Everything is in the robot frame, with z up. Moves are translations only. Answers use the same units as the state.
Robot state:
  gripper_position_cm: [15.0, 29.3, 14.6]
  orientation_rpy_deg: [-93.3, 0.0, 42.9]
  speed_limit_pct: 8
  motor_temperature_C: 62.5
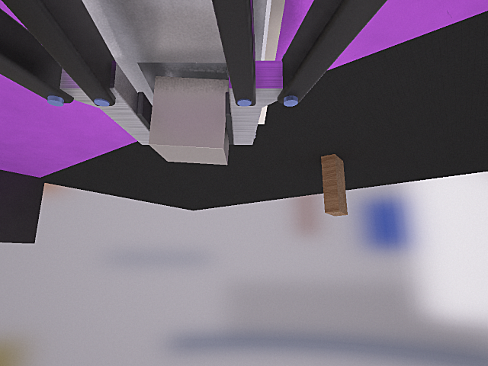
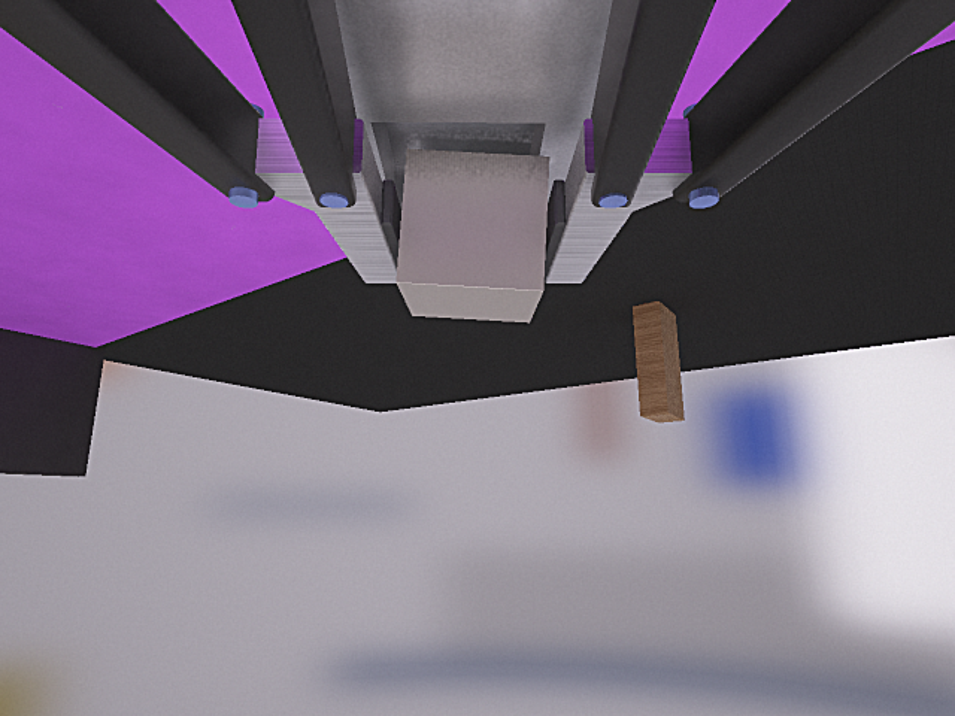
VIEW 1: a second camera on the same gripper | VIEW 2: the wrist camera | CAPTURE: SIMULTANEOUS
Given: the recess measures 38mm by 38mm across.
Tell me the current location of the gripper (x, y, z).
[15.0, 29.3, 14.6]
